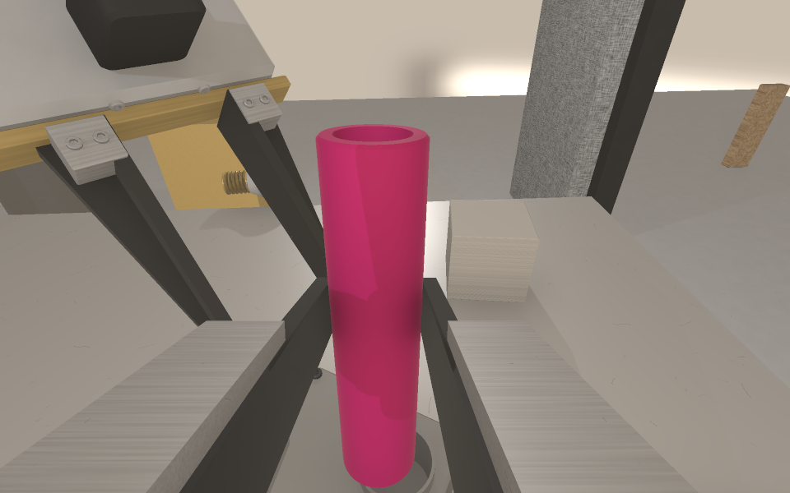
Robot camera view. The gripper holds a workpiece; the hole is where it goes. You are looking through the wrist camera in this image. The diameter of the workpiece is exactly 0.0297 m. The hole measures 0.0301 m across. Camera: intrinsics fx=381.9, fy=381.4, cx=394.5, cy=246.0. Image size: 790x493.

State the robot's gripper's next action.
Tilt the workpiece's tail end 7° closer to the camera, pivoting on its tip. Shift the workpiece 7.1 mm right and 1.0 mm closer to the camera. Then slide it straight in.

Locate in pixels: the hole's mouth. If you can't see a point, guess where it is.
[396, 459]

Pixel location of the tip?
[379, 451]

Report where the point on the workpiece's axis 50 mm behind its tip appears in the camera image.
[377, 360]

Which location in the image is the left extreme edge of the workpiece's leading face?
[343, 453]

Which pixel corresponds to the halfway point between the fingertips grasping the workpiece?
[376, 303]

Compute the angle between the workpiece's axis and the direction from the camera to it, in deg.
35°

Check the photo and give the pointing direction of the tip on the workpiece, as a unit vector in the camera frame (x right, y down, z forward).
[-0.01, 0.89, 0.46]

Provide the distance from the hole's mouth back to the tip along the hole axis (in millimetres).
5.7 mm

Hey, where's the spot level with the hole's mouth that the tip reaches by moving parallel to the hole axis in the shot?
[379, 458]

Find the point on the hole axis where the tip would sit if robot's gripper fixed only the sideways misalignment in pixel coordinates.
[396, 452]
